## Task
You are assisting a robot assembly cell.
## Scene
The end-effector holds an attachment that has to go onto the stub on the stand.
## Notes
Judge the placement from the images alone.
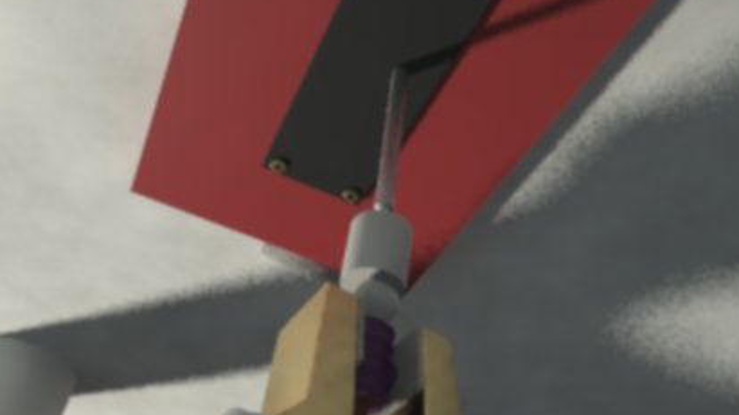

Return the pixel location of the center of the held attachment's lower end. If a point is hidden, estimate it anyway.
(381,229)
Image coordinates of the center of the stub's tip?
(383,211)
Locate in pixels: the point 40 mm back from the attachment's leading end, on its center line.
(359,370)
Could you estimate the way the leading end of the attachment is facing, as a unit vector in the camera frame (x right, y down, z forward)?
[0.12, -0.77, 0.63]
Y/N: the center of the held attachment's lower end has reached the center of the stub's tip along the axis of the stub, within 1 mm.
No
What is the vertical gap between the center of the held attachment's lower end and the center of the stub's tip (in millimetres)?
6.4 mm
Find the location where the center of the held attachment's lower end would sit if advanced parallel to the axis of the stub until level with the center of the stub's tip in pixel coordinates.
(384,211)
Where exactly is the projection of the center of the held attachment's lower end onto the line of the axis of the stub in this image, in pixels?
(381,229)
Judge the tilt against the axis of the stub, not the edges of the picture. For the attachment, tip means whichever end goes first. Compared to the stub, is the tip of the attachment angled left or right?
Right.
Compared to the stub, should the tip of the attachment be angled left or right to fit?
Left.
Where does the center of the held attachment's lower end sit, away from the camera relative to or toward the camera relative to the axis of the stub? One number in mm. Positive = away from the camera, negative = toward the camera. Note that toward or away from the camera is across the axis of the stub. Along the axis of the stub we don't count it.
0.1
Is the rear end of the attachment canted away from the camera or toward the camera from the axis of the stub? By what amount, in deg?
Away, 6°
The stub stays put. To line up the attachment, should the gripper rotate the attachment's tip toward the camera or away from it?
Rotate the tip 6° away from the camera.
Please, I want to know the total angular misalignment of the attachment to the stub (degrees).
6°
